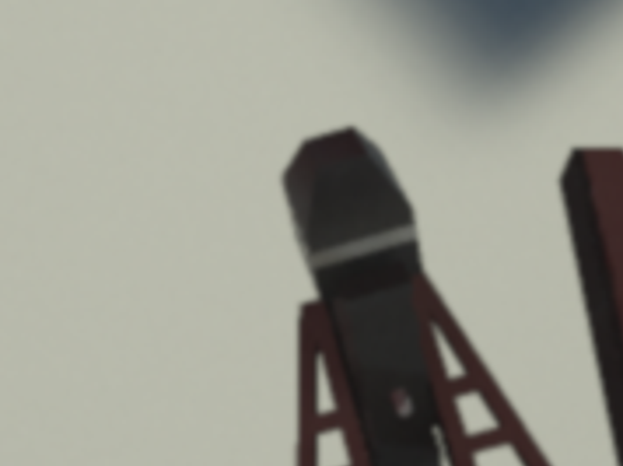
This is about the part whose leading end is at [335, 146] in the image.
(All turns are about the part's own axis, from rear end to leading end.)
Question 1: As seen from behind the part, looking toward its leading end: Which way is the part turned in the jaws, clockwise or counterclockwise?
Clockwise
